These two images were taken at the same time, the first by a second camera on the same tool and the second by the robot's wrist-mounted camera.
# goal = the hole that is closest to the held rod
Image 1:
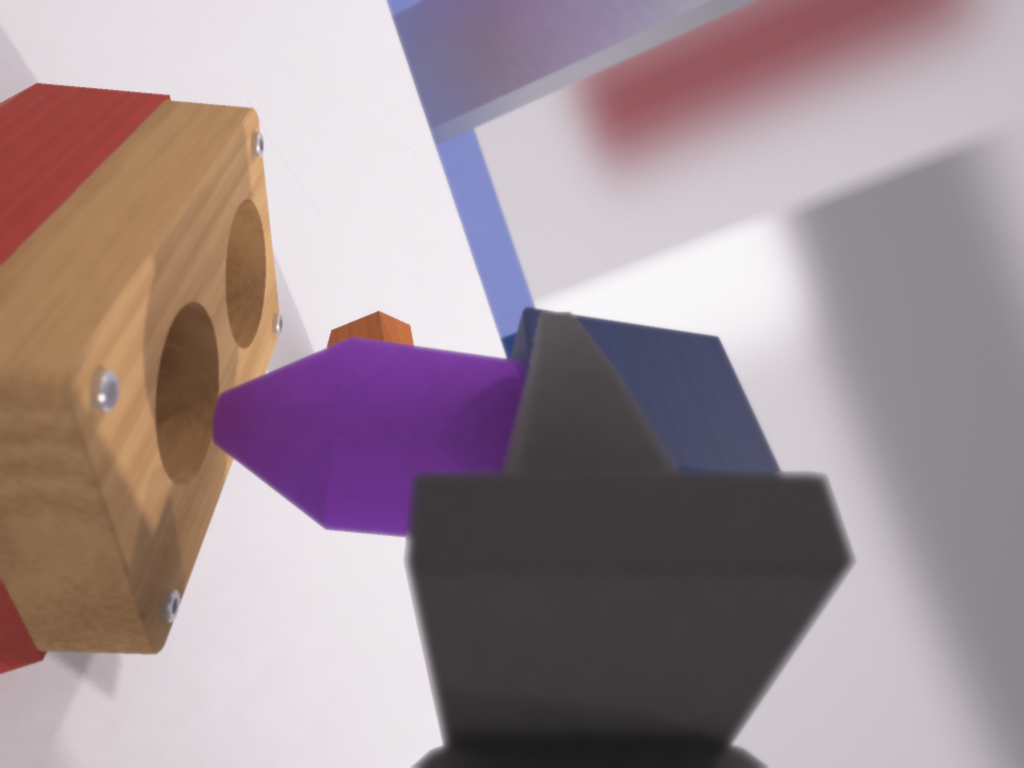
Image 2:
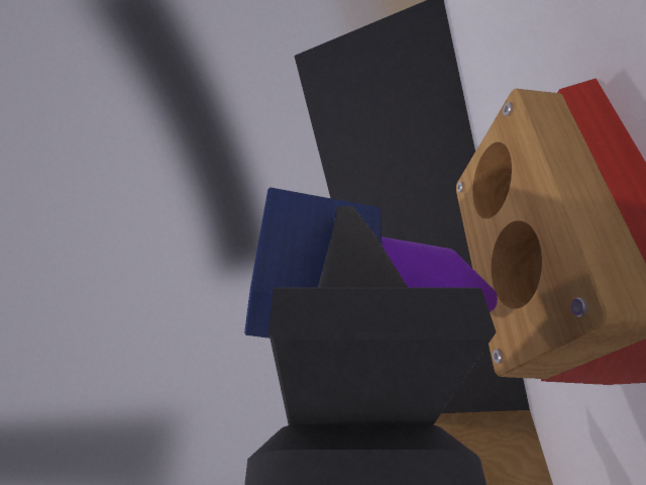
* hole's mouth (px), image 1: (191, 393)
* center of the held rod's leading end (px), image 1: (218, 418)
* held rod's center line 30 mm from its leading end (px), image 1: (443, 444)
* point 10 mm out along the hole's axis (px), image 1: (261, 397)
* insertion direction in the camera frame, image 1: [-0.99, -0.06, -0.08]
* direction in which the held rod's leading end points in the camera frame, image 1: [-0.98, -0.13, -0.18]
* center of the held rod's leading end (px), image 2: (490, 300)
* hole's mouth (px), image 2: (513, 264)
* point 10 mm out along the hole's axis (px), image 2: (481, 262)
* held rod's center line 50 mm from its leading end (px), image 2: (327, 274)
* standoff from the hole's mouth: 7.3 mm
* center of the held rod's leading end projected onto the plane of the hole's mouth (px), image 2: (513, 301)
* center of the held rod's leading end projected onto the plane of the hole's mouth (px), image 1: (161, 414)
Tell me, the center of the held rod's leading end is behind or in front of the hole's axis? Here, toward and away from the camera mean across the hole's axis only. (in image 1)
in front
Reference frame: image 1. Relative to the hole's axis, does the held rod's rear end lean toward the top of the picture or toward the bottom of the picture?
down
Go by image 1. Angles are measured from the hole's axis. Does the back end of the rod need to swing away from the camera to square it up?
No
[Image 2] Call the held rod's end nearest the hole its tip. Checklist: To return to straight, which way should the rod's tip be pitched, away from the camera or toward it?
The tip should be pitched 4.9° toward the camera.
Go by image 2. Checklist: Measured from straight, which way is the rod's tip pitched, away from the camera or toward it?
The tip is pitched 4.9° away from the camera.
